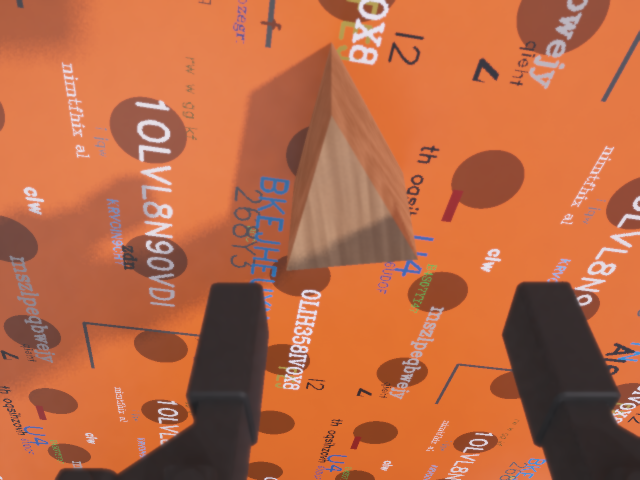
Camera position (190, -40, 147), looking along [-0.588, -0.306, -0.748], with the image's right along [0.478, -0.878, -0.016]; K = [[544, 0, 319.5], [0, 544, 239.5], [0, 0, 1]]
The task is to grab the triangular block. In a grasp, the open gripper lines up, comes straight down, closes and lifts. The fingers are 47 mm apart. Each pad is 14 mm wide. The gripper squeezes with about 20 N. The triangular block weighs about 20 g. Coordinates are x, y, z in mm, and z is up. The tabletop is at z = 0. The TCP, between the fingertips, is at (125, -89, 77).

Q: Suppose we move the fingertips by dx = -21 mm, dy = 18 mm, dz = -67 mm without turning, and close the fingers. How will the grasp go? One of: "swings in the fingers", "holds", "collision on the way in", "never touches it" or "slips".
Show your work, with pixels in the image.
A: Open fingertips: (203, 163) and (359, 162)
Their height above the table: 10 mm
Way in: a finger hits the triangular block at (366, 249).
Answer: collision on the way in

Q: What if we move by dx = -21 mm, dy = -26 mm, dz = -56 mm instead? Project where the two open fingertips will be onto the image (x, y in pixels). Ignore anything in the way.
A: (331, 240) and (483, 239)

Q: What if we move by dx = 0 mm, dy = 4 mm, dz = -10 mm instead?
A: (254, 267) and (482, 266)

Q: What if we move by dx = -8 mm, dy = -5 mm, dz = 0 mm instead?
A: (274, 340) and (503, 340)

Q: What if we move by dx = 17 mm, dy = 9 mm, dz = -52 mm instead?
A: (281, 98) and (474, 96)
